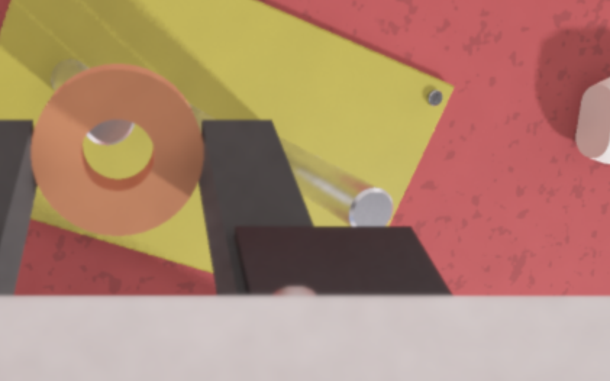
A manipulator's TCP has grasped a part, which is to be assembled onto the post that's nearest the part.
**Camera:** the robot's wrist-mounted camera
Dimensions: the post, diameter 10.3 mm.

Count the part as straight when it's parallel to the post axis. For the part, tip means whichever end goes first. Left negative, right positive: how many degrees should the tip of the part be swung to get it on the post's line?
-12°
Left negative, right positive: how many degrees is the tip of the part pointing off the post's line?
12°
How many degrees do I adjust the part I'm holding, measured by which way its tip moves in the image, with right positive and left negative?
-12°
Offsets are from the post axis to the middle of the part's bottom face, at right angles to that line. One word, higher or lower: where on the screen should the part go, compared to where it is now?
higher
